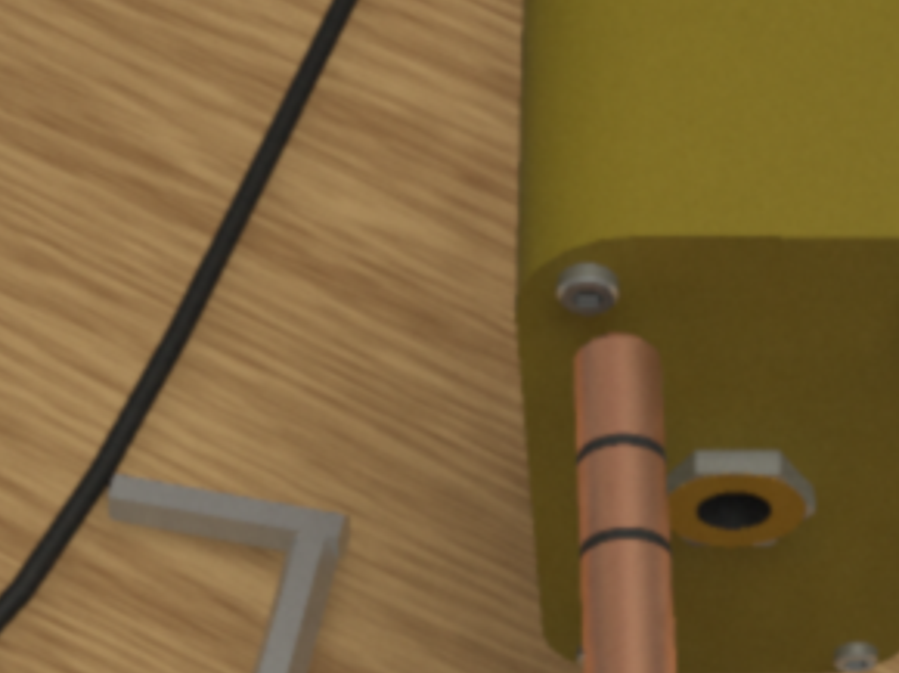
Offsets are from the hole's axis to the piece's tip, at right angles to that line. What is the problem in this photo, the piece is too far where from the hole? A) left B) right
A
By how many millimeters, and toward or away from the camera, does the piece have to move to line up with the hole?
25.8 mm away from the camera.
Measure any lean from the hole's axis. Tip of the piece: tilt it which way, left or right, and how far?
2° to the right
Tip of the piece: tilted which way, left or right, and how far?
2° to the left
